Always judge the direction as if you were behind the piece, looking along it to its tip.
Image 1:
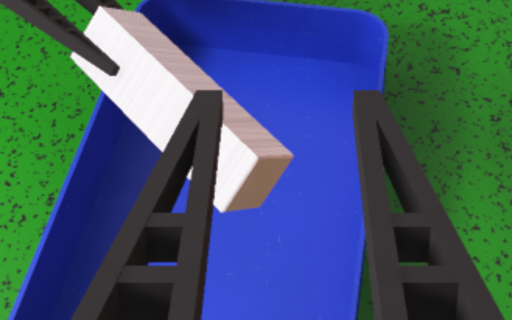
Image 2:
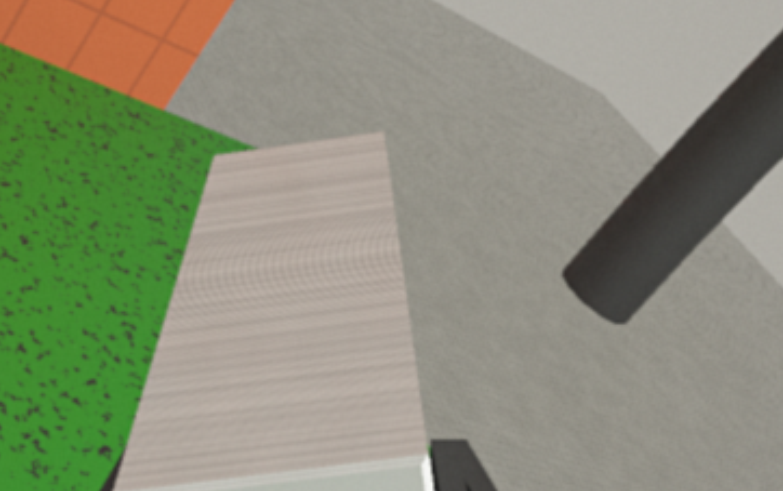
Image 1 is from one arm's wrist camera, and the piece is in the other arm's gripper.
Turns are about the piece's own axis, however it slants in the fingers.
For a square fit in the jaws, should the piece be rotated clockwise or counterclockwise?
clockwise

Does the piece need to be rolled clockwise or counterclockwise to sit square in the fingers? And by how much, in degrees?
clockwise, 9°

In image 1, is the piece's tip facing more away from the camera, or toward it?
toward
